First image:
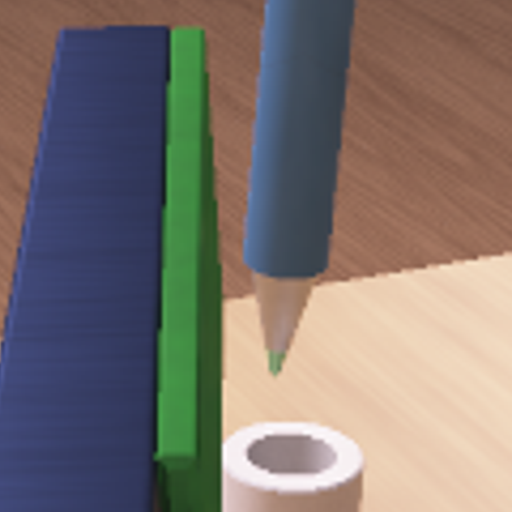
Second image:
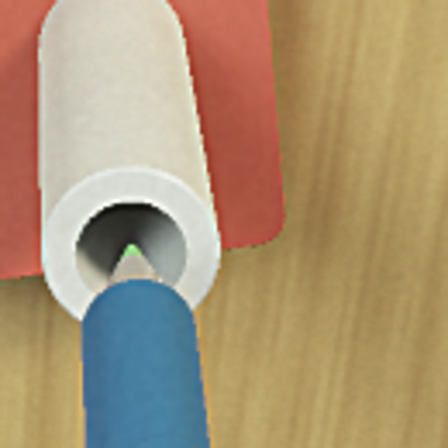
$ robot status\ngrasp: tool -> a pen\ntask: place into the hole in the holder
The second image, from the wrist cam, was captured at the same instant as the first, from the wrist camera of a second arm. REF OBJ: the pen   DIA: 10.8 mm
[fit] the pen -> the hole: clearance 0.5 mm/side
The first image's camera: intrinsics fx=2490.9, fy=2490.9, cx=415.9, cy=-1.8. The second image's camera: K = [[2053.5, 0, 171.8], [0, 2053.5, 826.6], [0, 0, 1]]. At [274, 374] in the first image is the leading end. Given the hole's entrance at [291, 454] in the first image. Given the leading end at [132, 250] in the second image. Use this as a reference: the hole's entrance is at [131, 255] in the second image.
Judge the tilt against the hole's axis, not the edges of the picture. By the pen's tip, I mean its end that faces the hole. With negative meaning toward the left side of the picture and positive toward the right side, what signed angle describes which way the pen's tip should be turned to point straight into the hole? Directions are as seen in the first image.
+2°

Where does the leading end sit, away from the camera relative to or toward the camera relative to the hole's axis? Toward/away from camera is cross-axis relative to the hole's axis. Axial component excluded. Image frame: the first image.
away

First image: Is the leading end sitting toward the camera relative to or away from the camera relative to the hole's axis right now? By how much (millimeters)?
away, 3.7 mm

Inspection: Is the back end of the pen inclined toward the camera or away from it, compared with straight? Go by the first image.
The back end is inclined 3° toward the camera.

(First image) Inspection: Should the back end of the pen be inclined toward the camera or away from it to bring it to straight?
The back end should be inclined 3° away from the camera.
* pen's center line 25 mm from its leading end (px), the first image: [291, 197]
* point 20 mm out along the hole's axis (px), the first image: [301, 310]
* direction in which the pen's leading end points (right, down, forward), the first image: [-0.11, 0.93, 0.34]
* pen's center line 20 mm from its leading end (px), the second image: [140, 351]
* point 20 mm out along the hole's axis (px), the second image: [139, 341]
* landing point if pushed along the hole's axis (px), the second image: [128, 212]
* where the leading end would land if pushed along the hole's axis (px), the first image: [270, 439]
